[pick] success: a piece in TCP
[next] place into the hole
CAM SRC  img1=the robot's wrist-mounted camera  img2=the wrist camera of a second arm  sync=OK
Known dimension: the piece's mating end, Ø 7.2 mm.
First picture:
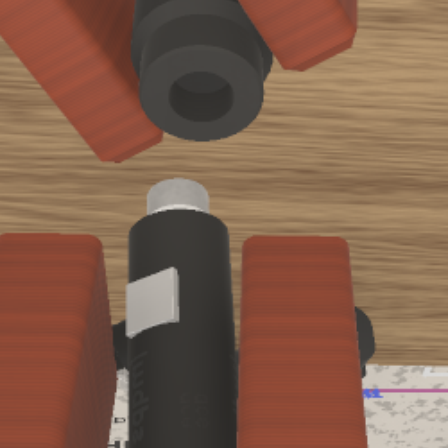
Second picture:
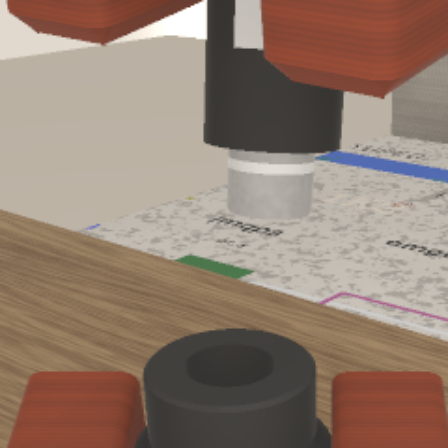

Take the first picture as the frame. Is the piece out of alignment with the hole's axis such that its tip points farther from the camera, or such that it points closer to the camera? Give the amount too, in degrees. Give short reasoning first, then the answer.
If it were straight, the piece would be seen about 46° from end-on
It's seen about 56° from end-on
Its back end leans 56 - 46 = 10° farther from the camera, so its tip points closer to the camera
Answer: 10° closer

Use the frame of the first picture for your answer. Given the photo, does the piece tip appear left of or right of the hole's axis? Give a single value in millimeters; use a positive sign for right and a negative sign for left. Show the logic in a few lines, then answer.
Tip at [177, 195], hole at [201, 97]
Gap along the axis ≈ 14.2 mm
Pushed straight in, it lands at [180, 115]
Its miss has a component of 20.0 px left
Scale that way ≈ 7.95 px/mm
Offset = 20.0 / 7.95 = 2.5 mm
Answer: -2.5

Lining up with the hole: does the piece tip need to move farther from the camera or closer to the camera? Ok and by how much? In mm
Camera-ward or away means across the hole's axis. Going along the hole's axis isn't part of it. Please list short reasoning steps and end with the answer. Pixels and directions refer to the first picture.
The first picture: tip at [177, 195], hole at [201, 97]
The second picture: tip at [269, 212], hole at [229, 364]
Let g be the gap along the axis, d the offset away from the first picture's camera, and s the offset to the right in the first picture
s ≈ -2.5 mm
In the first picture it looks 11.5 mm out along the axis: 0.64 g + 0.76 d + 0.01 s = 11.5
In the second picture it looks 12.9 mm out along the axis: 0.88 g + 0.35 d + 0.31 s = 12.9
Solving: g = 14.3 mm, d = 3.1 mm
Answer: 3.1 mm closer
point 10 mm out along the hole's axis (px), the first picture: [200, 152]
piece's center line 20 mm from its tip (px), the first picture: [182, 350]
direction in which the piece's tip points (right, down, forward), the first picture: [-0.07, -0.83, 0.55]
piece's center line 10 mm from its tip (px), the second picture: [274, 91]
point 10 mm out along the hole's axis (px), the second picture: [225, 262]
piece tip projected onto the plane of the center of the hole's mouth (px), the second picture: [272, 359]
